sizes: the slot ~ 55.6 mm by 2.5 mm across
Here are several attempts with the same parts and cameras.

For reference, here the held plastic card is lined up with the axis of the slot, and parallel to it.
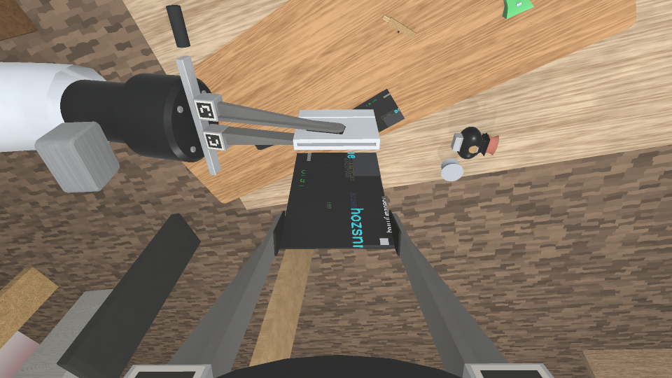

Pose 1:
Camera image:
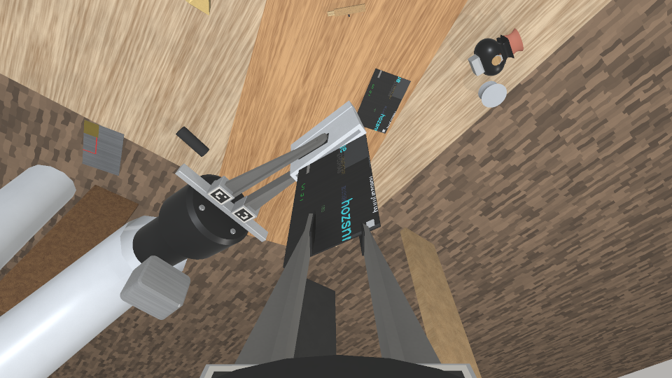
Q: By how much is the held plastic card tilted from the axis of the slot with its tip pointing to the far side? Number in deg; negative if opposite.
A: -4
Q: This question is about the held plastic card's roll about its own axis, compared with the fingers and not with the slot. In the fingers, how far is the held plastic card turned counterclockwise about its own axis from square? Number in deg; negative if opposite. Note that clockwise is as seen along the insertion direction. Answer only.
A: 32
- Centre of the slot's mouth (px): (327, 154)

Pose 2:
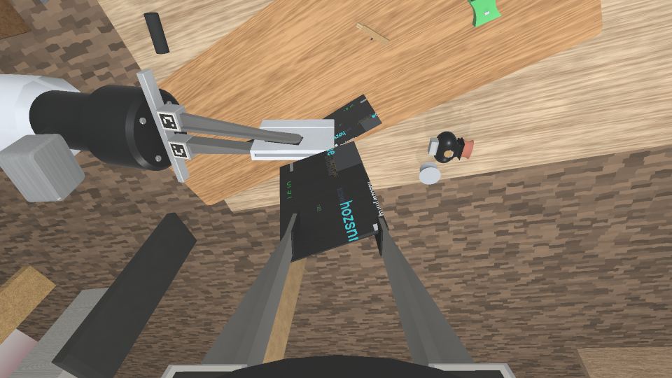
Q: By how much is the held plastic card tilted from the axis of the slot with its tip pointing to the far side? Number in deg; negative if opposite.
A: 2
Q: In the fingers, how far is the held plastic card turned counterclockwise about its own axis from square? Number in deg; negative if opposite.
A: 17
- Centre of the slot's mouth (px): (292, 155)

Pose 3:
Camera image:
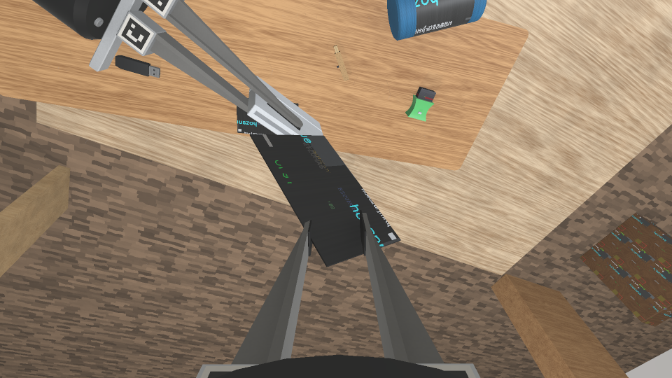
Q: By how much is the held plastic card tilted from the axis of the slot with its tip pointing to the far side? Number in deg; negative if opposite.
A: -19
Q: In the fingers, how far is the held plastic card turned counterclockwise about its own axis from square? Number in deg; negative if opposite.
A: -33
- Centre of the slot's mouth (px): (291, 137)

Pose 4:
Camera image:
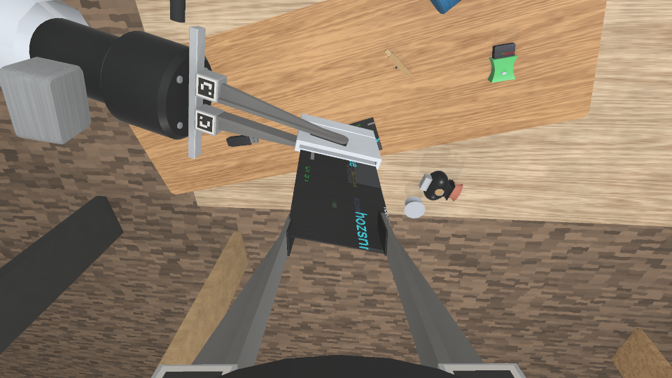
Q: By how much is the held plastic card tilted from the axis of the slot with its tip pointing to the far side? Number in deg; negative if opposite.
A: 0
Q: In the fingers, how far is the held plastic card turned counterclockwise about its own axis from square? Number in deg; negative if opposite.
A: -15
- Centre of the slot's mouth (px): (338, 155)

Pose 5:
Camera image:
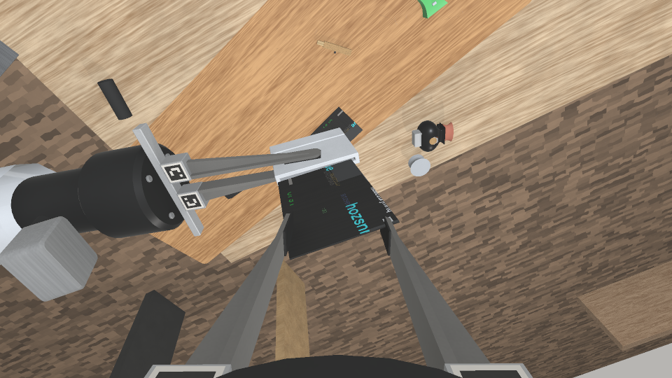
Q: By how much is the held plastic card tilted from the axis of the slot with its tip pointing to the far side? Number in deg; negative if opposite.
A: 6
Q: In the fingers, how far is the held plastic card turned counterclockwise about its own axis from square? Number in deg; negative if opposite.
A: 13
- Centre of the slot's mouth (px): (318, 169)

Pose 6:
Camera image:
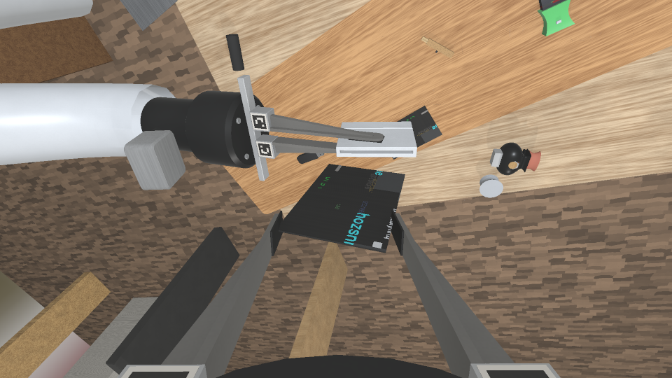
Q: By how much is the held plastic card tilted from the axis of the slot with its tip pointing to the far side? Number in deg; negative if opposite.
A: 7
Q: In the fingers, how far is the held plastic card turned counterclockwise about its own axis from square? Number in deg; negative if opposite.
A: -2
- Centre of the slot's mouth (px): (375, 152)

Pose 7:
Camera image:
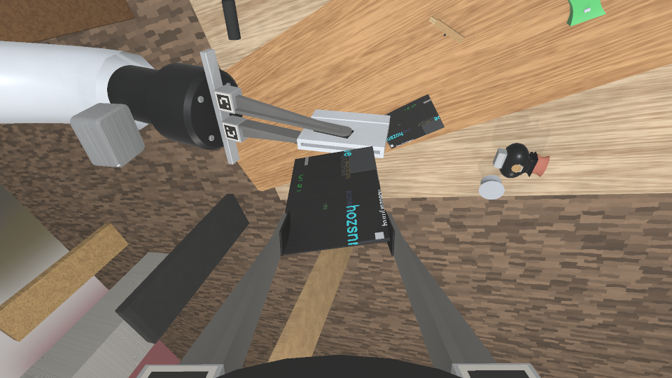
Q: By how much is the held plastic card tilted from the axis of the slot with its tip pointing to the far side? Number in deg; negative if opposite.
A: 4
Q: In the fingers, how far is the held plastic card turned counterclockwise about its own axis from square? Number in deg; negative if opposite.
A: 11
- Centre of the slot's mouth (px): (339, 148)
